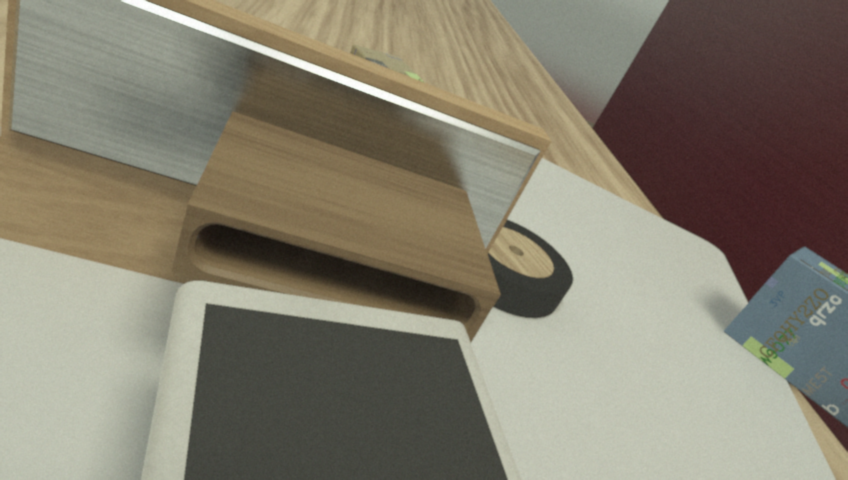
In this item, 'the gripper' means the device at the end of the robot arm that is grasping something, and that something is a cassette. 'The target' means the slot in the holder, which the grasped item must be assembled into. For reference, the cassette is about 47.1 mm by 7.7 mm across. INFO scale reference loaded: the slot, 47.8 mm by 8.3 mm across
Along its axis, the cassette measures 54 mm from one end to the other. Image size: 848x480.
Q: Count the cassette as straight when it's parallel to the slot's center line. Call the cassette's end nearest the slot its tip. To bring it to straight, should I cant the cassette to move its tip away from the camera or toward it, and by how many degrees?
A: Tip away from the camera, 2°

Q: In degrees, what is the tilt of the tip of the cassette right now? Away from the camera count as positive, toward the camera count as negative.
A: -2°

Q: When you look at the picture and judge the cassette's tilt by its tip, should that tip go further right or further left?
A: The tip should go further right.

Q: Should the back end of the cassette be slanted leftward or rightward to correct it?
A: It should be slanted leftward.

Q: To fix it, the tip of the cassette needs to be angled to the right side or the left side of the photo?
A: It needs to be angled to the right side.

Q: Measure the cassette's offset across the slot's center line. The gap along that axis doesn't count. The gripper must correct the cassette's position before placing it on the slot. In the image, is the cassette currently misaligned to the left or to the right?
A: To the left

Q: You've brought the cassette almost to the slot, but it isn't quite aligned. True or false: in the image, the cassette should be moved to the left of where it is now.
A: False

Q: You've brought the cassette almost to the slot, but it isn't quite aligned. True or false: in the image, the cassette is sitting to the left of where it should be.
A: True

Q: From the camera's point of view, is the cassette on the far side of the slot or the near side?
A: The far side

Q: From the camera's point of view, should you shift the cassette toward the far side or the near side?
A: The near side

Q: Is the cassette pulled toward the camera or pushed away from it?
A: pushed
